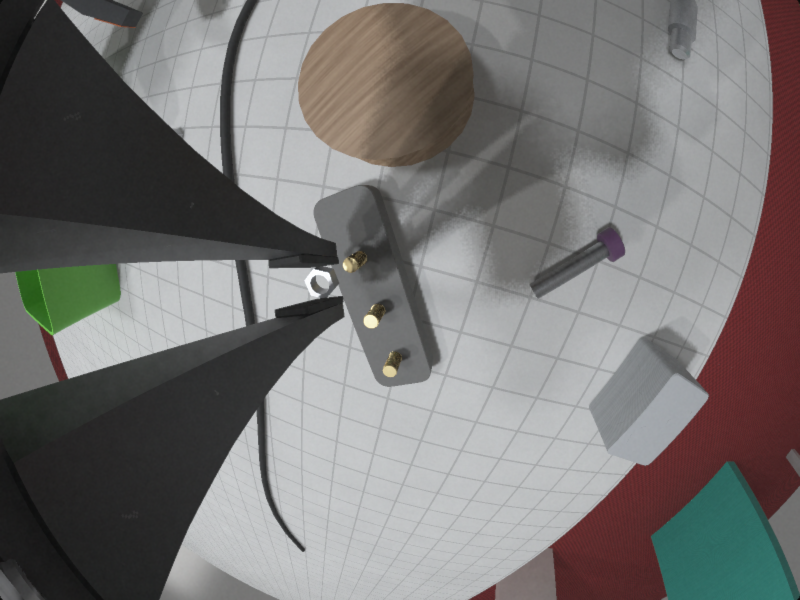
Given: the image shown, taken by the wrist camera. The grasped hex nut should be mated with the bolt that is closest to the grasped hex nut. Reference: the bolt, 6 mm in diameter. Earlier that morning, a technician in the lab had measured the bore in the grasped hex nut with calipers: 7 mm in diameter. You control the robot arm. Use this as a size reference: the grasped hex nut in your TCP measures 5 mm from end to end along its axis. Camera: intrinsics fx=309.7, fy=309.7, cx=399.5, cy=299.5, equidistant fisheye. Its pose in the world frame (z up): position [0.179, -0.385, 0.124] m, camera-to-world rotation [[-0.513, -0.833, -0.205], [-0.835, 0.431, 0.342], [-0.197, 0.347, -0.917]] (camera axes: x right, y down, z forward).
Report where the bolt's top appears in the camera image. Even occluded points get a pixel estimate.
[350, 265]

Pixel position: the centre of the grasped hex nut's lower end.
[325, 279]

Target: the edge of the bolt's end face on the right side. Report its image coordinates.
[357, 265]

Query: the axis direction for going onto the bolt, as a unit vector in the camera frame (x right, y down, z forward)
[0.20, -0.35, 0.92]

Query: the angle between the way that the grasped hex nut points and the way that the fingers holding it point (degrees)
18

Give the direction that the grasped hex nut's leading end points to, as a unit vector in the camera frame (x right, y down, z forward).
[0.14, -0.40, 0.91]

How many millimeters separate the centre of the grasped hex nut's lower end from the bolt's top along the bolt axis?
7 mm

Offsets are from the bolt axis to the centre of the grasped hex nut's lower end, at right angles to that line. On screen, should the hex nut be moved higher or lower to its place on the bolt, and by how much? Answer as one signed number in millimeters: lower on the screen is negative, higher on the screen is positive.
+4 mm

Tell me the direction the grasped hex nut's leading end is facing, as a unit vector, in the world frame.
[0.07, 0.02, -1.00]

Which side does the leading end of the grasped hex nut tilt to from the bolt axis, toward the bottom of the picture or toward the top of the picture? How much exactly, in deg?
3° up

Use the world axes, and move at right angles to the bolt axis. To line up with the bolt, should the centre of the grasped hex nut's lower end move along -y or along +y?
-y

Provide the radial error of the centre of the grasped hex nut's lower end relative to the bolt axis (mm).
8
